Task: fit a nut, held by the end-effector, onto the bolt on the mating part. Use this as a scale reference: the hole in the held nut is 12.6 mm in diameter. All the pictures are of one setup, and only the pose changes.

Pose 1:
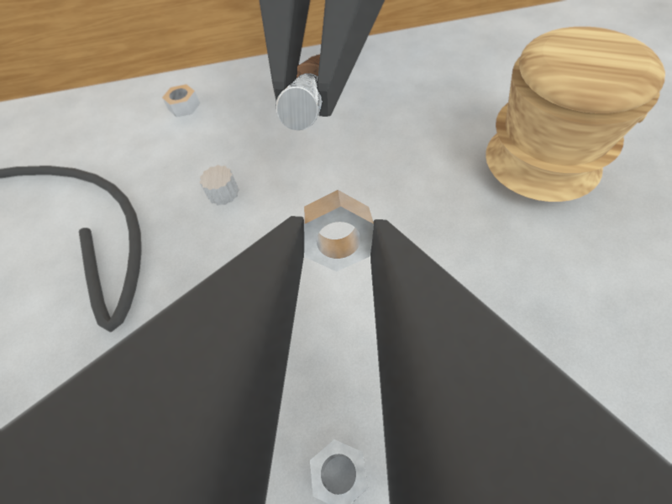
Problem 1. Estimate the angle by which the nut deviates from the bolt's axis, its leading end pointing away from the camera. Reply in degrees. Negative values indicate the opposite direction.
-5
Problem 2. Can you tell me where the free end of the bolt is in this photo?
(296, 109)
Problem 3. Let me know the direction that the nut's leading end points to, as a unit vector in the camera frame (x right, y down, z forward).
[-0.08, -0.58, 0.81]

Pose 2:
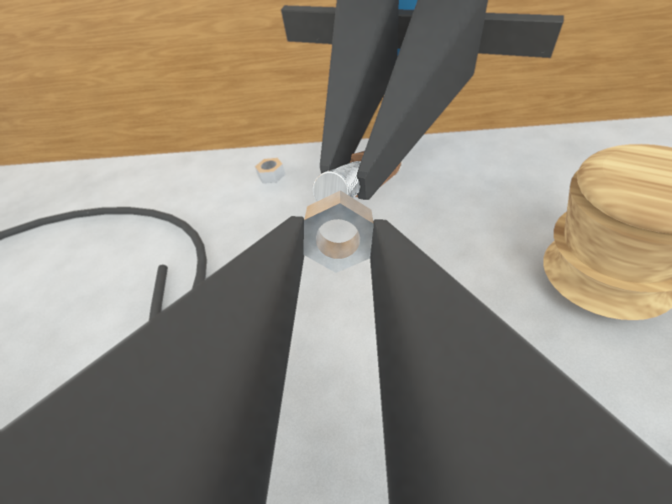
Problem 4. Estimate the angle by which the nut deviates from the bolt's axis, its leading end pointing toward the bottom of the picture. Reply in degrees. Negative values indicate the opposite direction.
-11
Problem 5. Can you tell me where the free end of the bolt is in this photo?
(330, 190)
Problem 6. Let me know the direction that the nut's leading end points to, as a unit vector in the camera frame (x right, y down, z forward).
[0.02, -0.48, 0.88]

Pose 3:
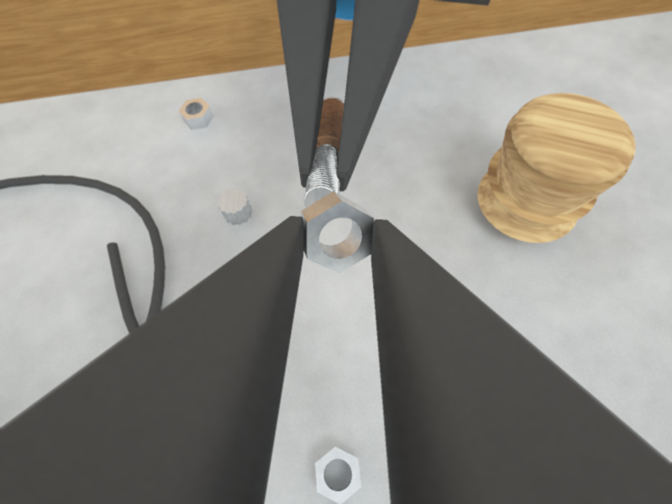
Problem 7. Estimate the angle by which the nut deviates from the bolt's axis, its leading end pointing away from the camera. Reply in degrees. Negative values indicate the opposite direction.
+11
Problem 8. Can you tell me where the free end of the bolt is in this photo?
(321, 202)
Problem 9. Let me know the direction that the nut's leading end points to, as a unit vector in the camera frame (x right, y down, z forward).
[-0.24, -0.40, 0.88]

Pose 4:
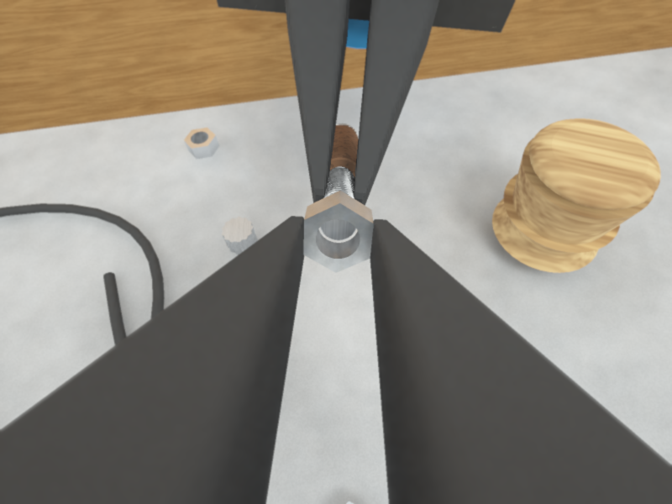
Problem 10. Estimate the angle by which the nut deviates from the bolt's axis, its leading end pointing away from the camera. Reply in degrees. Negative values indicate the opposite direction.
0
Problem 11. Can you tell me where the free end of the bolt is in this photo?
(338, 224)
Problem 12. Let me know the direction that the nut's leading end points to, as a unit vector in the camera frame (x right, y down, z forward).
[0.02, -0.48, 0.88]

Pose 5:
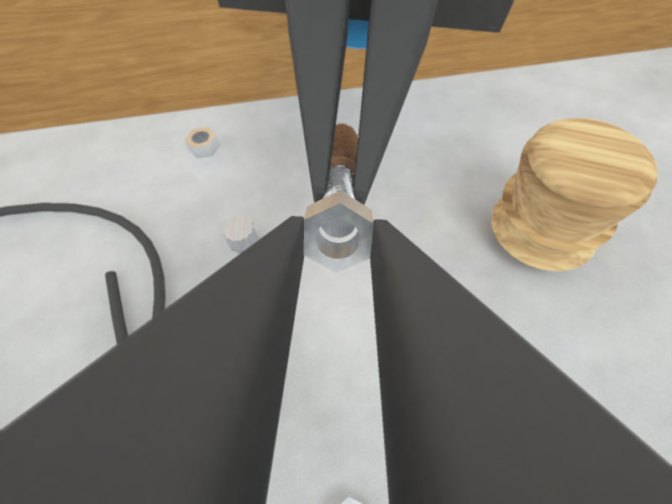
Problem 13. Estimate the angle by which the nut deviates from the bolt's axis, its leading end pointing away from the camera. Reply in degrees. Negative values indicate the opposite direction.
0
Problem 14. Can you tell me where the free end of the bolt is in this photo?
(338, 221)
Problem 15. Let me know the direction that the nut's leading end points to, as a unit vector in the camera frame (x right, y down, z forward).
[0.02, -0.48, 0.88]

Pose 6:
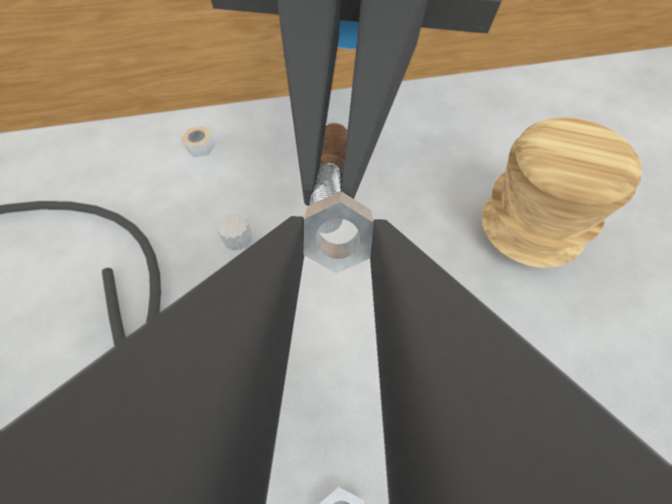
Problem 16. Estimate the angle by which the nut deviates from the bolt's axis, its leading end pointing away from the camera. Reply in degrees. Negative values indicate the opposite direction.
+3
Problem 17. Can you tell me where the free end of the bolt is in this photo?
(325, 217)
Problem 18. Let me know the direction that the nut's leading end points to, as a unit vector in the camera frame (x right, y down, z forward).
[0.01, -0.44, 0.90]

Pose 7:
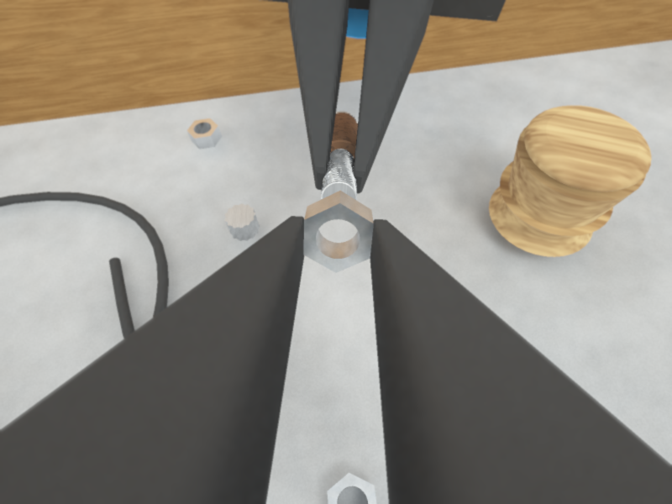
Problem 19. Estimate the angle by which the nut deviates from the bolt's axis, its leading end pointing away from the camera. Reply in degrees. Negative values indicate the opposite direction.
0
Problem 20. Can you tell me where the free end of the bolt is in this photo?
(338, 199)
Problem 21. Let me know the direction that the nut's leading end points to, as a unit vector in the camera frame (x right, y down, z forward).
[0.02, -0.48, 0.88]

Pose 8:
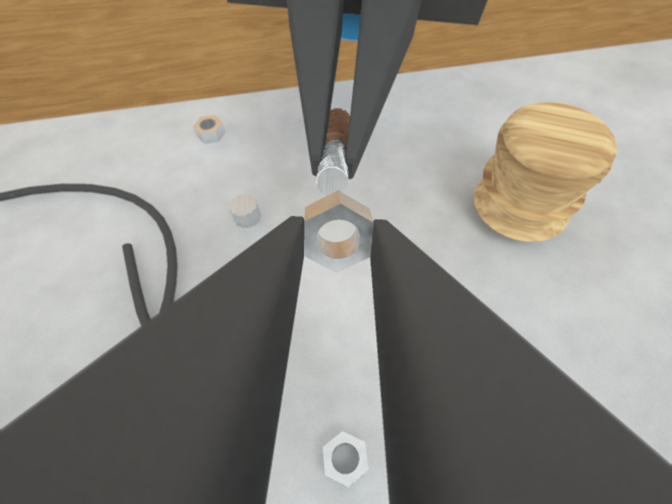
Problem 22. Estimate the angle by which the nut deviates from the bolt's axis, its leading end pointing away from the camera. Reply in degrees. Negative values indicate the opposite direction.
-1
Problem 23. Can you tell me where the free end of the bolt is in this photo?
(331, 182)
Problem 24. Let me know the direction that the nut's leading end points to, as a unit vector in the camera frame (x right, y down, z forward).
[-0.05, -0.50, 0.86]
